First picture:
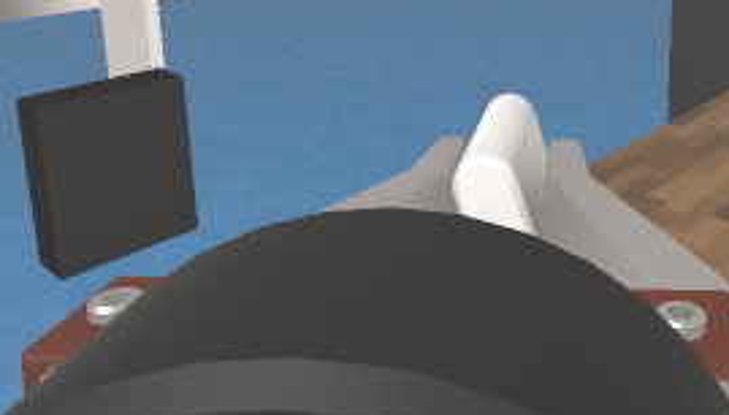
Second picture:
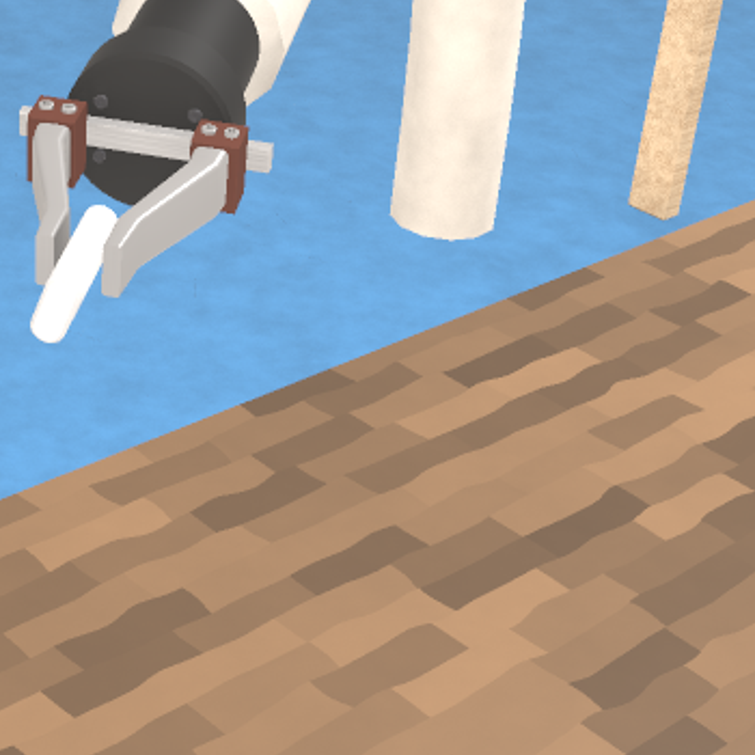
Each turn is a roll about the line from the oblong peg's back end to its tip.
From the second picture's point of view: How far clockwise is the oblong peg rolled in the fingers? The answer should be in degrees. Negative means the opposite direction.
18
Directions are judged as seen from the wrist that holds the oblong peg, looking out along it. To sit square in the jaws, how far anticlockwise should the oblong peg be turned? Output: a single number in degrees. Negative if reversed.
-18
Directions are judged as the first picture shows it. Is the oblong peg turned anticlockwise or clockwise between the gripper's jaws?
Anticlockwise
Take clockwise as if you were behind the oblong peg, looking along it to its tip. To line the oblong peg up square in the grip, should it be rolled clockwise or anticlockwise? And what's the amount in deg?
18° clockwise
